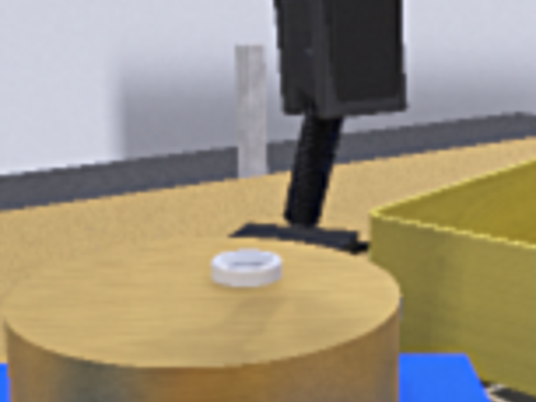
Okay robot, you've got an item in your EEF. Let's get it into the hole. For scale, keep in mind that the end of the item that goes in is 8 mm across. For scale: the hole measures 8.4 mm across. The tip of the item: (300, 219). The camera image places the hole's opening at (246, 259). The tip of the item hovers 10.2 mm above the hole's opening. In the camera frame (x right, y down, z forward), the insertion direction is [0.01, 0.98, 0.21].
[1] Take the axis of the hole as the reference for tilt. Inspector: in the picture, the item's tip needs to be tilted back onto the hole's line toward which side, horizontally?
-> Right
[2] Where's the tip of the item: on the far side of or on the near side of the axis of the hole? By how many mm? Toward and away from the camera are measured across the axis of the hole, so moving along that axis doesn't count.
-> Unclear from this view: probably between 15.0 mm to the near side and 4.0 mm to the near side. I'd look again from closer, or from another side.
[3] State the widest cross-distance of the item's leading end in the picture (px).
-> 38 px
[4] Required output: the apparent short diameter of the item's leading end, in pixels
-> 19 px
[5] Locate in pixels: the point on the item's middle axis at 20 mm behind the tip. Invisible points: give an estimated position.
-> (320, 132)
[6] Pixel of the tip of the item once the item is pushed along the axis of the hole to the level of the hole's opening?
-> (301, 267)
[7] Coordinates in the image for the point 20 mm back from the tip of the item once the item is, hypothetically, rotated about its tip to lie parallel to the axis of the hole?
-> (300, 121)
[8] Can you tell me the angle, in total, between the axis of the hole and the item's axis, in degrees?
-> 20.3°
